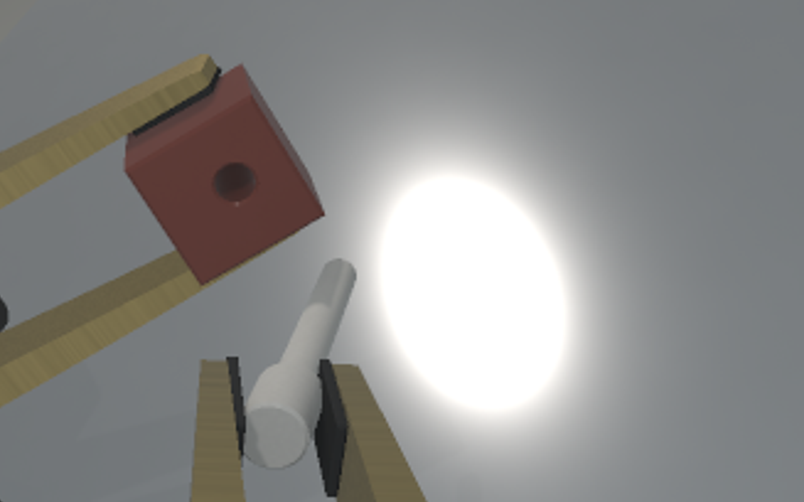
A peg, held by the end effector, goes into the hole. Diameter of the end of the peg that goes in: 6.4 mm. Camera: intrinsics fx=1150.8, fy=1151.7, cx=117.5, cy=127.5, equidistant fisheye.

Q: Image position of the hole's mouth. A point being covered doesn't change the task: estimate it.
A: (235, 184)
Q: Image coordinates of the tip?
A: (339, 275)
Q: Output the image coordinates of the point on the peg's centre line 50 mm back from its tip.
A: (291, 391)
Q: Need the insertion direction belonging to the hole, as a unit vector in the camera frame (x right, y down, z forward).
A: [0.03, -0.28, 0.96]
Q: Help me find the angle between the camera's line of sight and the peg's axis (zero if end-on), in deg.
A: 21 deg
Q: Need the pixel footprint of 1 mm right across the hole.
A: 5.6
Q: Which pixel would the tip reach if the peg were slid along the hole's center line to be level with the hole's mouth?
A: (336, 268)
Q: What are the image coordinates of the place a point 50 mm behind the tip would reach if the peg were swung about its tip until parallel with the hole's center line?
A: (388, 416)
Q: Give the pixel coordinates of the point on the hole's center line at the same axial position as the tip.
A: (236, 190)
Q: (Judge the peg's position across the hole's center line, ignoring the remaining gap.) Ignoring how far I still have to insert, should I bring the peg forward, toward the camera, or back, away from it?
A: I should bring it forward.
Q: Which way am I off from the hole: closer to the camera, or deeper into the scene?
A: Deeper into the scene.
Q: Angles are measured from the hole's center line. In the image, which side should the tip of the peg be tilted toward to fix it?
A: Left
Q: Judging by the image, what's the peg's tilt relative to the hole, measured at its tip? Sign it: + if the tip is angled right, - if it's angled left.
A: 14°
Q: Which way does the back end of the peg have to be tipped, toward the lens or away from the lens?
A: Away from the lens
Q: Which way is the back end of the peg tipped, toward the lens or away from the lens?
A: Toward the lens
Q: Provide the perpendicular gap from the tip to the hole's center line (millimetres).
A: 25.1 mm
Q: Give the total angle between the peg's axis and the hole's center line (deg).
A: 17 deg
